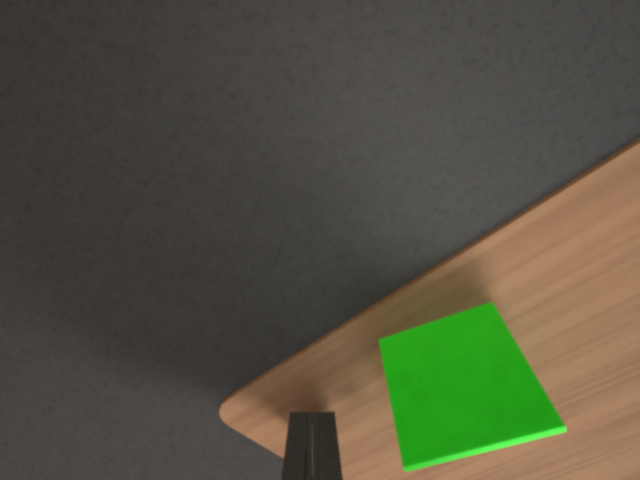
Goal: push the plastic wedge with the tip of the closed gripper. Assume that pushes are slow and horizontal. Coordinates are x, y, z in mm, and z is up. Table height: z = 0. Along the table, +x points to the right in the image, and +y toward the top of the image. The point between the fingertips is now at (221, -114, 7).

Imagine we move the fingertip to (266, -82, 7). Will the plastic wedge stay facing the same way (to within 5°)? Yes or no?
No

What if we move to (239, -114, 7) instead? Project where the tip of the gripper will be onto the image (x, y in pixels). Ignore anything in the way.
(368, 431)

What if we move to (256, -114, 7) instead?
(420, 430)

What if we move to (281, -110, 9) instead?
(500, 425)
